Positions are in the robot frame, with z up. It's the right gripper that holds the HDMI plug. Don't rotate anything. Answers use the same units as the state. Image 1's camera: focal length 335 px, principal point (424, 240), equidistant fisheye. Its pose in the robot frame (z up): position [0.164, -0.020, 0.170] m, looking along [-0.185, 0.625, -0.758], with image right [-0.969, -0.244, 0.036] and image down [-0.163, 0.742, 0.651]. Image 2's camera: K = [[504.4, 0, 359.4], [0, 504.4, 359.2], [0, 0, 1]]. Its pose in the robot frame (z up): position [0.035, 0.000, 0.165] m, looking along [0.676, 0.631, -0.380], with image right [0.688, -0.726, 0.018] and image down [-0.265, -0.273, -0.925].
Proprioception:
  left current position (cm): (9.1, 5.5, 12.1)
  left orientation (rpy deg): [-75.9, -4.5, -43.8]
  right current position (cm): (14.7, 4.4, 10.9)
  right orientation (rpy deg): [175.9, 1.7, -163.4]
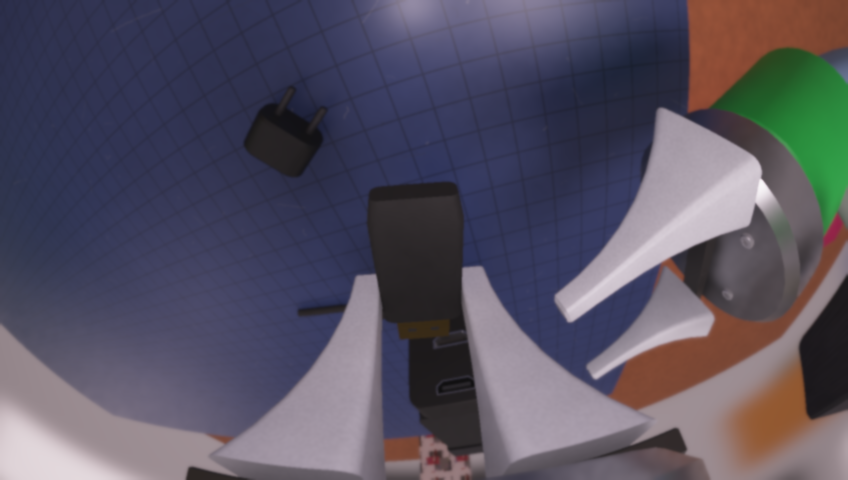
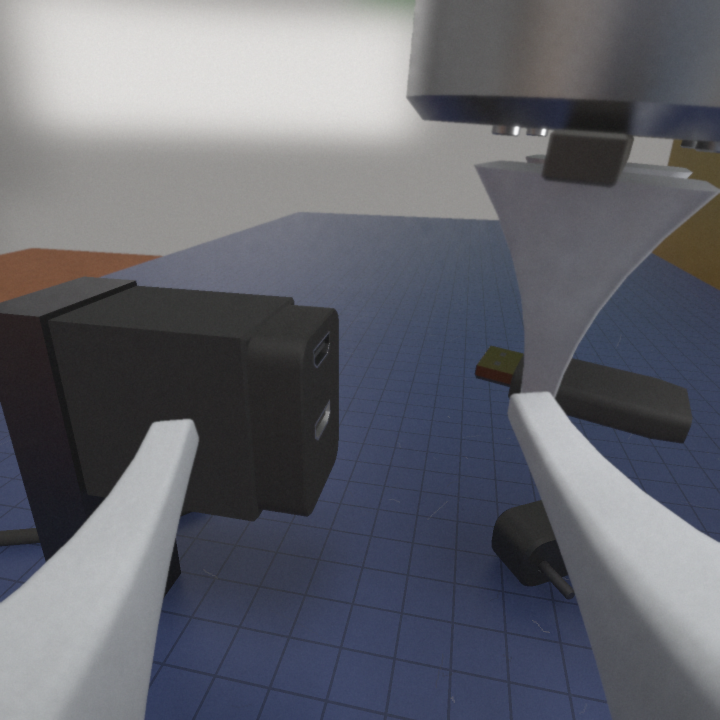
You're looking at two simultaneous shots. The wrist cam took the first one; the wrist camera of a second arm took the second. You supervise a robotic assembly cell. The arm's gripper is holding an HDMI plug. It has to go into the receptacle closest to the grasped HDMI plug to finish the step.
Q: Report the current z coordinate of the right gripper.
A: 10.9
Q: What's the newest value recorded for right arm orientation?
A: [175.9, 1.7, -163.4]
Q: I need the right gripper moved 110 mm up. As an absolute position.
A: (14.7, 4.4, 21.9)
